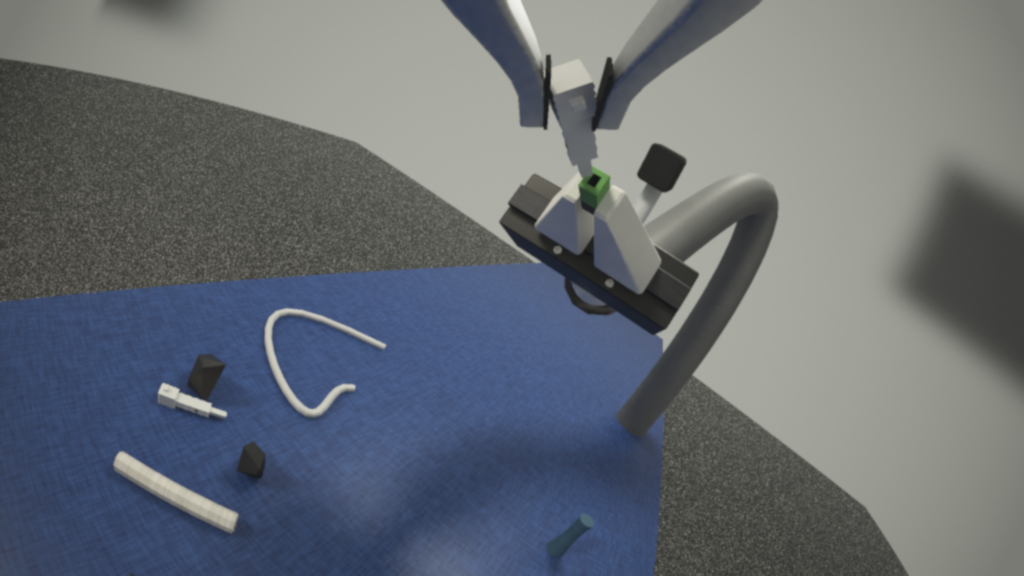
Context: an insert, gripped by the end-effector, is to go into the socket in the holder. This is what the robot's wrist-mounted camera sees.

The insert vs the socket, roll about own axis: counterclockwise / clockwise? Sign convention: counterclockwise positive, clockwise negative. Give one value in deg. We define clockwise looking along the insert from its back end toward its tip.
-37
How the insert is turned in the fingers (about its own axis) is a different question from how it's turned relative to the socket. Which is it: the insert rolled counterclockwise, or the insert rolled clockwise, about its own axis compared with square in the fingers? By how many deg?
Counterclockwise, 18°
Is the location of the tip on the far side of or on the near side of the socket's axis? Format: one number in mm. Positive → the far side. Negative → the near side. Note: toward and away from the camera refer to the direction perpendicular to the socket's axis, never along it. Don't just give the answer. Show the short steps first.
Tip at [586, 173], socket at [594, 180]
Gap along the axis ≈ 1.9 mm
Pushed straight in, it lands at [586, 176]
Its miss has a component of 4.9 px to the far side
Scale that way ≈ 2.52 px/mm
Offset = 4.9 / 2.52 = 1.9 mm
Answer: 1.9
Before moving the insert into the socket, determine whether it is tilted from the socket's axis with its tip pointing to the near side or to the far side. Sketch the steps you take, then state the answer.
If it were straight, the insert would be seen about 26° from end-on
It's seen about 29° from end-on
Its back end leans 29 - 26 = 3° to the far side, so its tip points to the near side
Answer: Near side
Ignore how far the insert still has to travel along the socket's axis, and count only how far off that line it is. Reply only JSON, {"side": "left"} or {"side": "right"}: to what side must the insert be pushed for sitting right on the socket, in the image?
{"side": "right"}
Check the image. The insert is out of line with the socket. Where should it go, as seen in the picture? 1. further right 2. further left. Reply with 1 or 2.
1
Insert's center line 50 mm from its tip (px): [567, 79]
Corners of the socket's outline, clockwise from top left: [593, 172], [601, 177], [594, 188], [586, 183]
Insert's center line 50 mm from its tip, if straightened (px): [575, 87]
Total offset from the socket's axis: 3.3 mm
